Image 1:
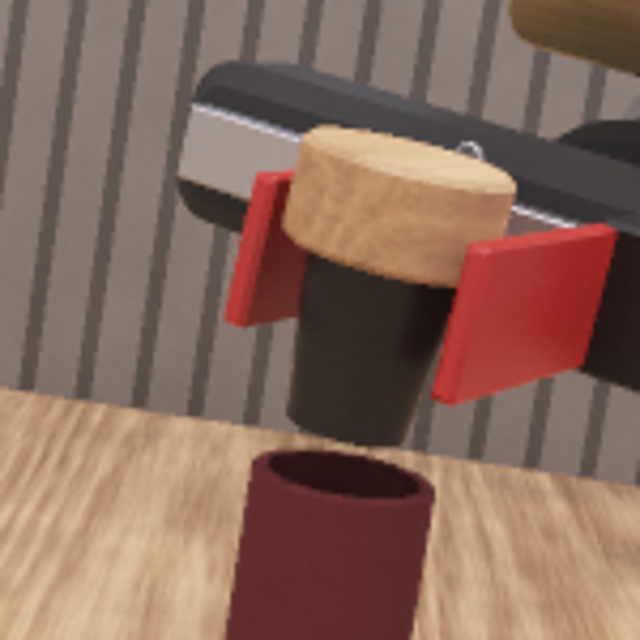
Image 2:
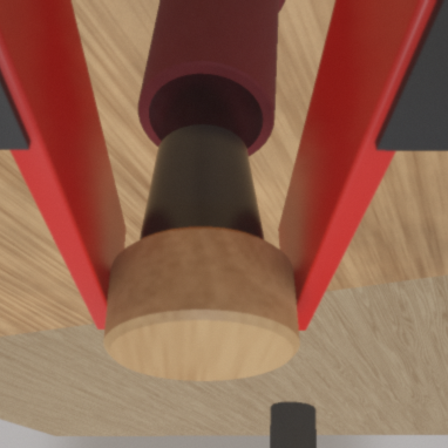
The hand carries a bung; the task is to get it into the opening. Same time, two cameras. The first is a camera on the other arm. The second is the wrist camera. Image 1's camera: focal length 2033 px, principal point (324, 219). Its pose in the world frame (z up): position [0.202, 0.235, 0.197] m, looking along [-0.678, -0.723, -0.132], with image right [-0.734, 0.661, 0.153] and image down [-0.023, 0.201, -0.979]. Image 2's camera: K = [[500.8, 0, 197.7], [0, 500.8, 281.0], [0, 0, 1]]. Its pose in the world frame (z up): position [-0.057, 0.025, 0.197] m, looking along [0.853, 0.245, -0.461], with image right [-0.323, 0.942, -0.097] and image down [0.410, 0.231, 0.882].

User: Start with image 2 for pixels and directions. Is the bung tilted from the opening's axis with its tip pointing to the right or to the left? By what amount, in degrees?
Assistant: 5.1° left
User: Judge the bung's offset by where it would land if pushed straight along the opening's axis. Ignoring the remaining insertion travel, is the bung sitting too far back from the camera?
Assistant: Yes.
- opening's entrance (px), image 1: (344, 474)
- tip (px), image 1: (345, 426)
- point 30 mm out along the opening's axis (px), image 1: (378, 259)
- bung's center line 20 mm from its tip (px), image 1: (379, 284)
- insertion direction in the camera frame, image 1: [-0.15, 0.98, 0.13]
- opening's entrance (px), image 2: (205, 121)
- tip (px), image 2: (202, 157)
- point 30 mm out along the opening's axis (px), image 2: (188, 259)
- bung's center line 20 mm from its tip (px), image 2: (202, 251)
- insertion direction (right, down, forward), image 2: [0.10, -0.88, 0.46]
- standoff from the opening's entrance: 7.1 mm
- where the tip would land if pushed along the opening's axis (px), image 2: (205, 129)
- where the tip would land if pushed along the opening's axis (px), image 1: (337, 477)
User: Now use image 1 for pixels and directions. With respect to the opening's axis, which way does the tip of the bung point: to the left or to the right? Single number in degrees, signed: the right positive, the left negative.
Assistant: -4.4
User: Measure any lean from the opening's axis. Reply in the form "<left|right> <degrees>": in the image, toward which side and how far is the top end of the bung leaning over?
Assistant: right 4.4
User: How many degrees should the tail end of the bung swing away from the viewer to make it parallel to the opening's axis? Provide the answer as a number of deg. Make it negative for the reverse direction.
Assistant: 2.6
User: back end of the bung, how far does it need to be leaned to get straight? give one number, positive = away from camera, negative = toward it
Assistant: +2.6°
